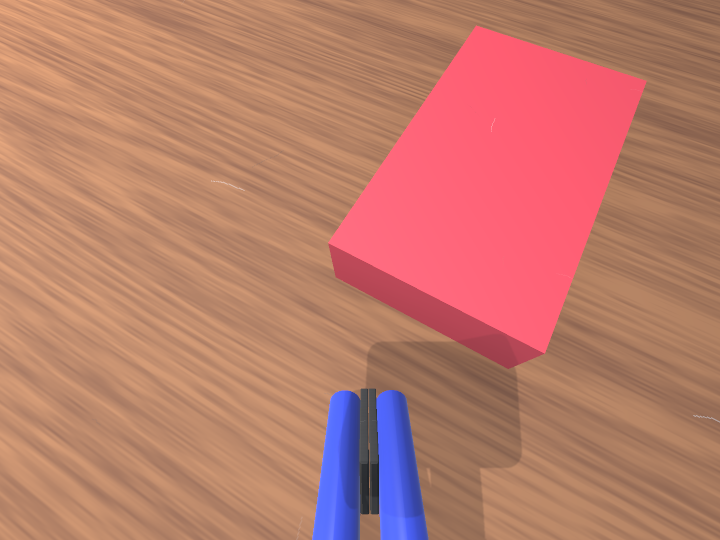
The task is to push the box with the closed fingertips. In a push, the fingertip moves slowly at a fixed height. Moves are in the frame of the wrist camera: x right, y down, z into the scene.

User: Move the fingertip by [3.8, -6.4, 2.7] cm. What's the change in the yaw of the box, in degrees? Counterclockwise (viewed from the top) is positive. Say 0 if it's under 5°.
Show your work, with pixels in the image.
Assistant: The push goes from [368, 411] to [458, 234].
In the image, it goes mostly up.
The center of mass is at [490, 179]. Projected to the push's height, it's at [497, 164].
The push's line passes through the center of mass.
Pushing up, through the center of mass, slides it with almost no turn.
Answer: 0

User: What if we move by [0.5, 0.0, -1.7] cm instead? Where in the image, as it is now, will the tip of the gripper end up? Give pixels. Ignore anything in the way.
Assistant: [386, 433]

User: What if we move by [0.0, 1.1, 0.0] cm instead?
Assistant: [368, 441]
